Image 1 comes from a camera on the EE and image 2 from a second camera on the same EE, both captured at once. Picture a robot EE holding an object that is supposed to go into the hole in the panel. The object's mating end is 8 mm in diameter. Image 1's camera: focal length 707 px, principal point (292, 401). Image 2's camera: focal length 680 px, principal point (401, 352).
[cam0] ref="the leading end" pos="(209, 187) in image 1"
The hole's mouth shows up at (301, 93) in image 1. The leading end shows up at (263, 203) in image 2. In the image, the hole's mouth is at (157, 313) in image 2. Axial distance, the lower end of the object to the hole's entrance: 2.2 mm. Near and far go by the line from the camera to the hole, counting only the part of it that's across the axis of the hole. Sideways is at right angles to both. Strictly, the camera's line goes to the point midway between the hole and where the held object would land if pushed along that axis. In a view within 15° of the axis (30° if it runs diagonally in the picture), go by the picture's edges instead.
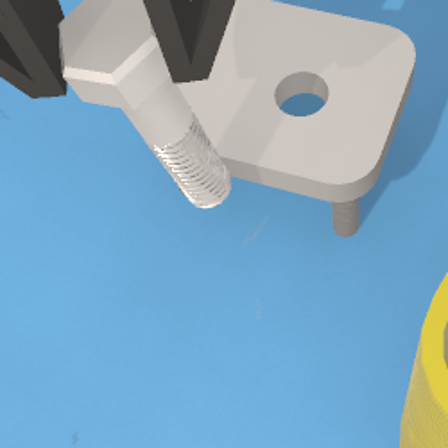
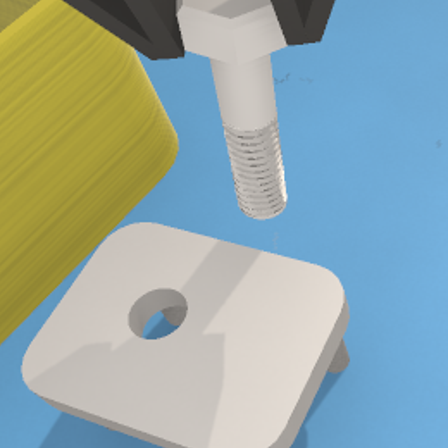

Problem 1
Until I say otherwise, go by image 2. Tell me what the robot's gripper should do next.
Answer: Tilt the object's rear end 9 deg to the left, pivoting on its leading end. Shift the object 22.6 mm to the left and 8.8 mm toward the viewer. Then push it straight in.

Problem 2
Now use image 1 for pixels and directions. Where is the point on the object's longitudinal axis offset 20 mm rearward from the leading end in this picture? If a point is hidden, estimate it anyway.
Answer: (158, 111)

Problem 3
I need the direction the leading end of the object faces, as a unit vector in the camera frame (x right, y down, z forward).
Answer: [0.23, 0.23, 0.95]

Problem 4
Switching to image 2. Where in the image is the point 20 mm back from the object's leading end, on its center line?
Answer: (246, 97)

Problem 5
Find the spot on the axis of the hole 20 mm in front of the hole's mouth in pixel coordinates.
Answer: (94, 229)

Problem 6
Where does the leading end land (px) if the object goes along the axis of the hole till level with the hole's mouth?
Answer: (266, 212)

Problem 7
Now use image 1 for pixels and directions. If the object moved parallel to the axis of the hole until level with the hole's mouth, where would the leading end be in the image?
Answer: (211, 195)
